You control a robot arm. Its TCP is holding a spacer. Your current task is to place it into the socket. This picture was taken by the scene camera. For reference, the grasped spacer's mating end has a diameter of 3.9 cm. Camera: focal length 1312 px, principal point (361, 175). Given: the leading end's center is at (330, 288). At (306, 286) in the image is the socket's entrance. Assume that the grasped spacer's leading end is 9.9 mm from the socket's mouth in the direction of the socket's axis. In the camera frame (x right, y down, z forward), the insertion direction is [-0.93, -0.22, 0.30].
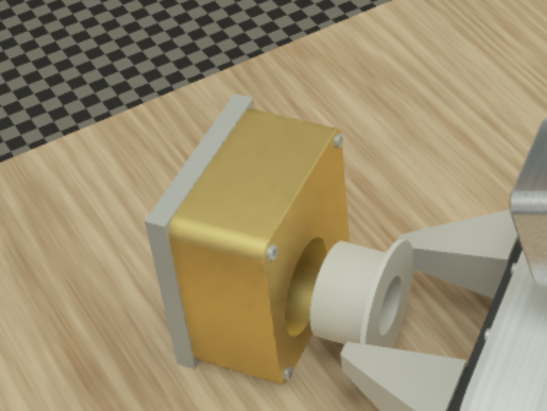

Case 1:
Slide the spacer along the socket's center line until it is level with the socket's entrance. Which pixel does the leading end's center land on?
(307, 282)
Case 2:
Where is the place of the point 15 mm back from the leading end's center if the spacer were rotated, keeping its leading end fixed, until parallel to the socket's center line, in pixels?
(365, 298)
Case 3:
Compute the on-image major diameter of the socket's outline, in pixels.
103
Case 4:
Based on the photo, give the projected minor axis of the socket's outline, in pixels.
32
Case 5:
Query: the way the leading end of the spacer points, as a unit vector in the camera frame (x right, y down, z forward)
[-0.93, -0.23, 0.30]
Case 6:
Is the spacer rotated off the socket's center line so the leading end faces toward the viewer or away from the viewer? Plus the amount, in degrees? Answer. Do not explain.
0°
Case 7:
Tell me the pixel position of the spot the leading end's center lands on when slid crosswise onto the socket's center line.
(329, 292)
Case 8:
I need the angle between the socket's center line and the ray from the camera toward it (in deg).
72
